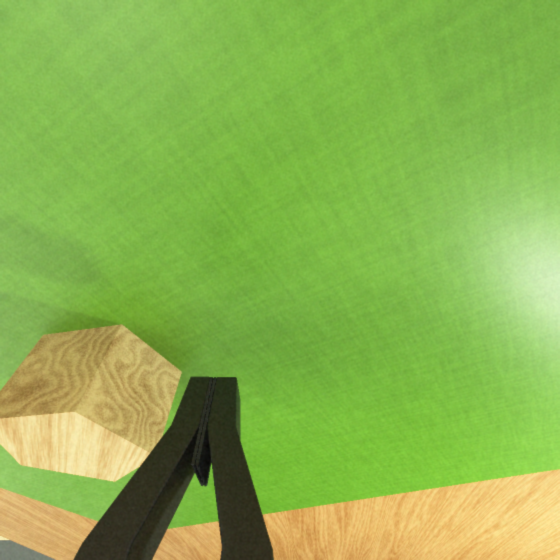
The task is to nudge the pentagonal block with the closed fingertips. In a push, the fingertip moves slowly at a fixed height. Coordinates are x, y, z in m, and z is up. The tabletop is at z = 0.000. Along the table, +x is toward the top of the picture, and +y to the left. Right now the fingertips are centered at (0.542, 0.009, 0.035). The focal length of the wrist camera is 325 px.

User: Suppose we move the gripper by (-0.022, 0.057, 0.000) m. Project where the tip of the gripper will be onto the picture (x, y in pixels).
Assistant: (85, 415)

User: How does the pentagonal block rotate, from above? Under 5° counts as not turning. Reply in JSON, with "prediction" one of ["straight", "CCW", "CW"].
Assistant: {"prediction": "CCW"}

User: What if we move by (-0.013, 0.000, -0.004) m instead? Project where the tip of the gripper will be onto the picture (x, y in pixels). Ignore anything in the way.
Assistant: (222, 398)

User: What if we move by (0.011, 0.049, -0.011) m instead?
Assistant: (86, 343)
